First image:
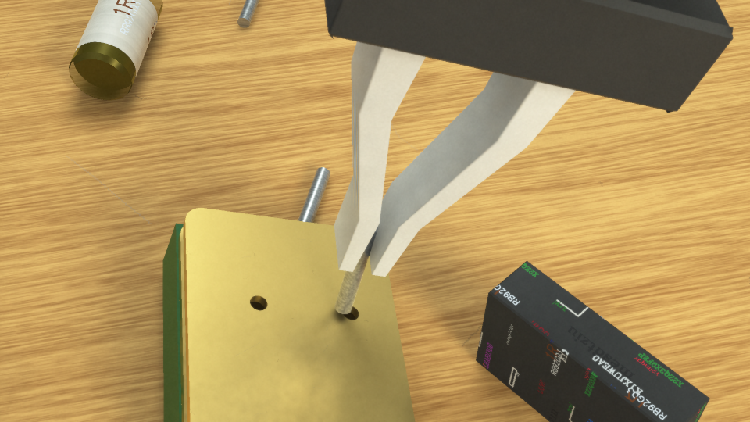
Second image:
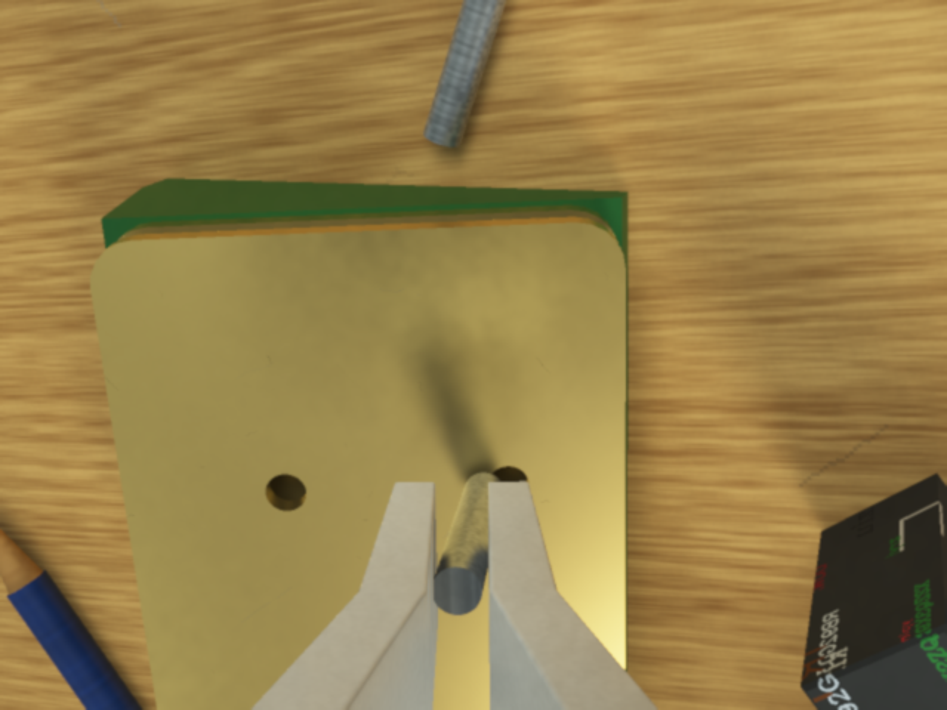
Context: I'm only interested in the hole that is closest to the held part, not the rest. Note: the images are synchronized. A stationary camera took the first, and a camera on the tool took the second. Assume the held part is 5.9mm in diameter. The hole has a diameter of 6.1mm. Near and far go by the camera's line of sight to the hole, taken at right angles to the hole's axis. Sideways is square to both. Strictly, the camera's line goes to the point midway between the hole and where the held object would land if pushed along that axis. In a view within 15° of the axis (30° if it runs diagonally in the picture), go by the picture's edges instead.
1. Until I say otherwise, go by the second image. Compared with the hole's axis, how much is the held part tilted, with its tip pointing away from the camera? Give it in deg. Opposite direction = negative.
9
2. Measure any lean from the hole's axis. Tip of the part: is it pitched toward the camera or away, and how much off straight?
Away, 9°
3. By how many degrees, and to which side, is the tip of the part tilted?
5° to the right
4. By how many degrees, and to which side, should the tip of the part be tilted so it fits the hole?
5° to the left
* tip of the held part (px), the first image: (343, 308)
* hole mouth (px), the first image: (350, 312)
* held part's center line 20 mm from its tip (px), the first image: (356, 265)
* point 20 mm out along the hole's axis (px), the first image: (370, 278)
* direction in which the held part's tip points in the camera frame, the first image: [-0.24, 0.76, 0.60]
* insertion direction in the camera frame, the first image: [-0.35, 0.64, 0.68]
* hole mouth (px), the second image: (508, 484)
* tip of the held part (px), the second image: (484, 492)
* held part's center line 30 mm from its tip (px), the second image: (463, 567)
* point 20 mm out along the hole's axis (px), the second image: (511, 552)
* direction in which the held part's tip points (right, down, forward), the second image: [0.10, -0.18, 0.98]
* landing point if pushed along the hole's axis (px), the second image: (484, 485)
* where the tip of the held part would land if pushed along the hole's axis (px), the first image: (341, 311)
